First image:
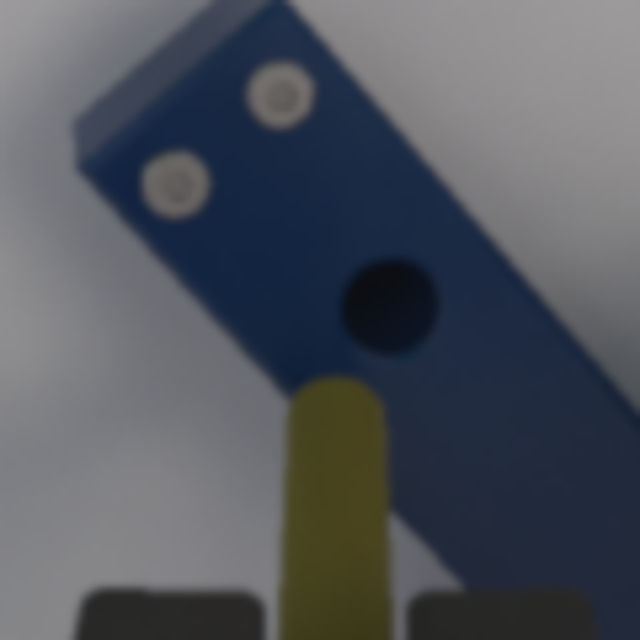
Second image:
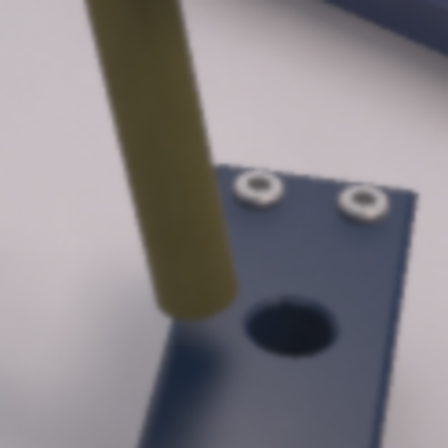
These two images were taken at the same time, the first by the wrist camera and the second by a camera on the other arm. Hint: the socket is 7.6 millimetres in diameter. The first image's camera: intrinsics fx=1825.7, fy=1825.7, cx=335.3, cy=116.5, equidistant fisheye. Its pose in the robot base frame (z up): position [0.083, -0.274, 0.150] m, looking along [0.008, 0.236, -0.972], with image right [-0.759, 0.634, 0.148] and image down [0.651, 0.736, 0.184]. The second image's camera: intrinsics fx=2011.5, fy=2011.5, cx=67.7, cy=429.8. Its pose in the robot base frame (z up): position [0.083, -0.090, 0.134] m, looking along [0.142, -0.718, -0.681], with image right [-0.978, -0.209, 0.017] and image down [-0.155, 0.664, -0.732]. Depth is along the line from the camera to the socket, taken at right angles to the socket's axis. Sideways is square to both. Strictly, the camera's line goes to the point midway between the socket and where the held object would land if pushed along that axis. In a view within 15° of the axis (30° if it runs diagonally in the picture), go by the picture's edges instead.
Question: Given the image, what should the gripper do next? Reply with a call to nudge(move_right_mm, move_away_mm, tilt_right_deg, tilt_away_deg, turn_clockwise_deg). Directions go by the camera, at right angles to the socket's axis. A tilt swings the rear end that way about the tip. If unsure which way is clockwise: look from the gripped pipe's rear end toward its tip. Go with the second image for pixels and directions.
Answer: nudge(8.5, 1.6, 13, 1, 0)
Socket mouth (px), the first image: [391, 310]
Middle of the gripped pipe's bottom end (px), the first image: [335, 420]
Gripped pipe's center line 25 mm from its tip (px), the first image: [335, 620]
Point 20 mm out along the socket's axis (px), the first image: [445, 397]
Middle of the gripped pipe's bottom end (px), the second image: [197, 293]
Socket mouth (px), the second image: [291, 326]
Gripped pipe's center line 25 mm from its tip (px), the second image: [143, 50]
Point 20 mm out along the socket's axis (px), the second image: [313, 138]
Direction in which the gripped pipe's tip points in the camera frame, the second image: [0.21, 0.72, 0.66]
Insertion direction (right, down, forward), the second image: [-0.02, 0.73, 0.68]
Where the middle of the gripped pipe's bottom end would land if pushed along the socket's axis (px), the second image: [194, 328]
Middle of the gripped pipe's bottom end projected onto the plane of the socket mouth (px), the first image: [328, 402]

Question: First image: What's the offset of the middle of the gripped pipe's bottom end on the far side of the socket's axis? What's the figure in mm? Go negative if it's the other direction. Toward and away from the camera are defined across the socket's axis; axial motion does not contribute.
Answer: 4.3

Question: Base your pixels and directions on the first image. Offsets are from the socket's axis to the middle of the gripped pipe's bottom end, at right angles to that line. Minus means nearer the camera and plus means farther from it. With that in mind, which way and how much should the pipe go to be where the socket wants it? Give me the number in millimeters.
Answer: -4.3 mm
